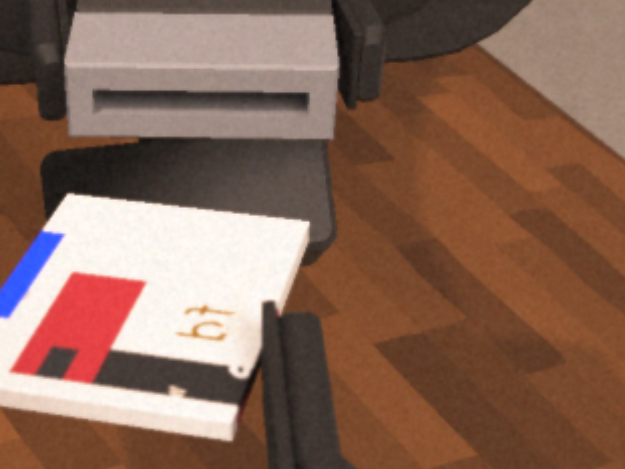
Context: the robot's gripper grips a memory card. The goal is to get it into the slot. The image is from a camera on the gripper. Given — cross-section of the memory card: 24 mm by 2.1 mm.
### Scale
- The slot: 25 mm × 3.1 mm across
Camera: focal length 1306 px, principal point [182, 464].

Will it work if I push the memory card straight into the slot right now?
Not yet. Tilt the memory card's back end 13 degrees to the right and 2 degrees away from the viewer, pivoting on its leading end. Move the memory card 0.9 mm to the right and 3.6 mm away from the viewer. Then guide it straight in.
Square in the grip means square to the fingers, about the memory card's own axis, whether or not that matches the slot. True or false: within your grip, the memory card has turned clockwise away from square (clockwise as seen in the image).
True
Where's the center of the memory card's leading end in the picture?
[186, 216]
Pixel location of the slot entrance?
[200, 103]
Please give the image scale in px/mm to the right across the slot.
8.6
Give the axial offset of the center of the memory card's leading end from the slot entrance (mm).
30.2 mm
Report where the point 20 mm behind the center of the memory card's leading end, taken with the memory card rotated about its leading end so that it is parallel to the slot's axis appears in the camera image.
[179, 341]
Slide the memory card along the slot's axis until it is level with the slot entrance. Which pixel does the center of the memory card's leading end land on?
[194, 74]
